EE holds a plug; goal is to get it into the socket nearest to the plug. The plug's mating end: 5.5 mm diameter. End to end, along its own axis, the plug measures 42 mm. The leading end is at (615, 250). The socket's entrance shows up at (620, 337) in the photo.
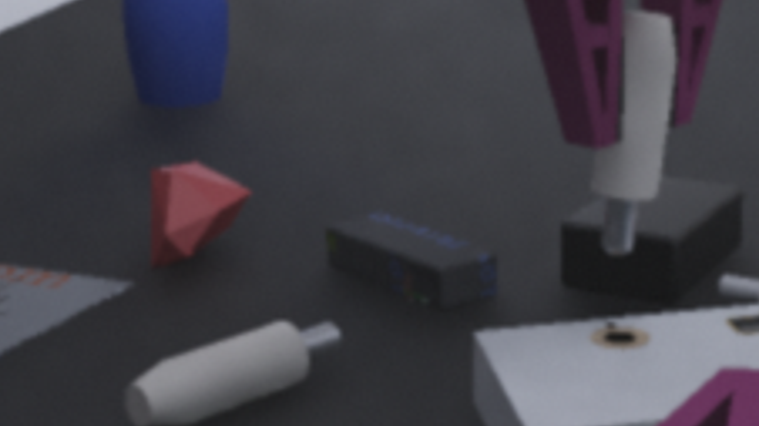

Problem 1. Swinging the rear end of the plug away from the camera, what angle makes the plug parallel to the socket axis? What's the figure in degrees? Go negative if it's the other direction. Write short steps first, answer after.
If it were straight, the plug would be seen about 71° from end-on
It's seen about 74° from end-on
Its rear end leans 74 - 71 = 3° away from the camera, so its leading end points towards the camera
Answer: -3
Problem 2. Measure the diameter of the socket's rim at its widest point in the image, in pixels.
34
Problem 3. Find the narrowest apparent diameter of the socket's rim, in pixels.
13
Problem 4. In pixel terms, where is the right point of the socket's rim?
(637, 338)
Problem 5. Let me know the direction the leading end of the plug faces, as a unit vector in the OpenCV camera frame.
[-0.14, 0.97, 0.17]
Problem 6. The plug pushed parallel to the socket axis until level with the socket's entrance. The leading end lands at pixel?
(613, 340)
